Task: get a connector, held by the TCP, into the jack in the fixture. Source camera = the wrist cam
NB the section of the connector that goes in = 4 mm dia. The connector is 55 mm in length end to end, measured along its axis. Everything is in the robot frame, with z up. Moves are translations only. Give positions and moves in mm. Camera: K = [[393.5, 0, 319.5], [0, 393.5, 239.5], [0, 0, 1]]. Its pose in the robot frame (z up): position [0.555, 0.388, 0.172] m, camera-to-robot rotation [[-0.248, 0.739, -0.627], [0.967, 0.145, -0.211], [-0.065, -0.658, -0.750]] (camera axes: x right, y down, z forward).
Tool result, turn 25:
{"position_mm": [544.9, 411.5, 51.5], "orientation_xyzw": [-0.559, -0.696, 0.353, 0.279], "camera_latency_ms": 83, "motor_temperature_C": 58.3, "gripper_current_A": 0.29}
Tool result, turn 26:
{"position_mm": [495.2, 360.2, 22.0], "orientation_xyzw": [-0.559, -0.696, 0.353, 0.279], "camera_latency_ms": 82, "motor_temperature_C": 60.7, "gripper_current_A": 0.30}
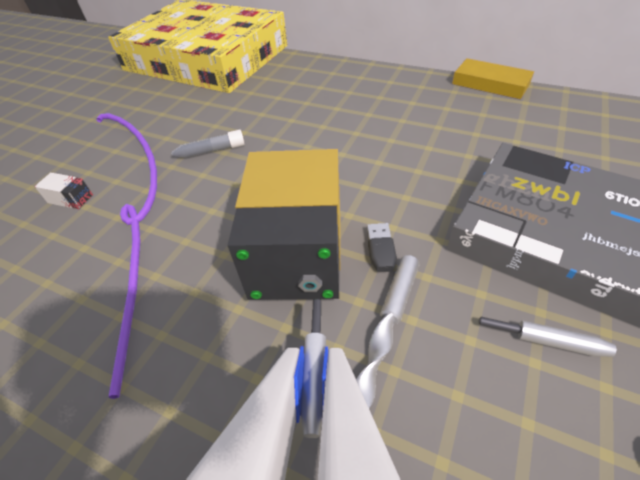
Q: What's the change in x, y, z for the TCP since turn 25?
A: [-49.7, -51.3, -29.5]
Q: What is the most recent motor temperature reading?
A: 60.7 C
